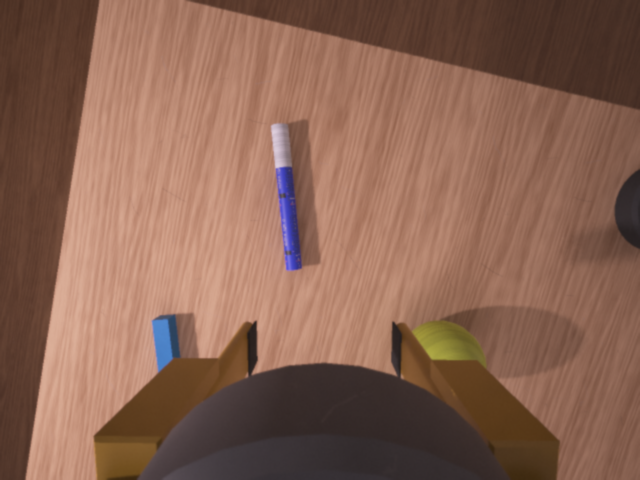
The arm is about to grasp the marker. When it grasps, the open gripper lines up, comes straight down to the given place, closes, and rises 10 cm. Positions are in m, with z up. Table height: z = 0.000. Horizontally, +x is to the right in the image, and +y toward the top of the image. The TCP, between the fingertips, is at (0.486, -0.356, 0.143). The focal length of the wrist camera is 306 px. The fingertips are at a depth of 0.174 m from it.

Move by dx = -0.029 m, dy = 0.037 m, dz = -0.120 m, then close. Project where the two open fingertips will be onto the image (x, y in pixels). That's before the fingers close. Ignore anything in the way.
(253, 249) and (333, 249)

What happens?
The fingers miss it, and close on air.

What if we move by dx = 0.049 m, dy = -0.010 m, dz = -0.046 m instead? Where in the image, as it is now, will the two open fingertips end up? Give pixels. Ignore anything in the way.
(339, 327) and (444, 328)

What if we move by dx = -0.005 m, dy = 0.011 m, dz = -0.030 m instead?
(259, 305) and (374, 305)
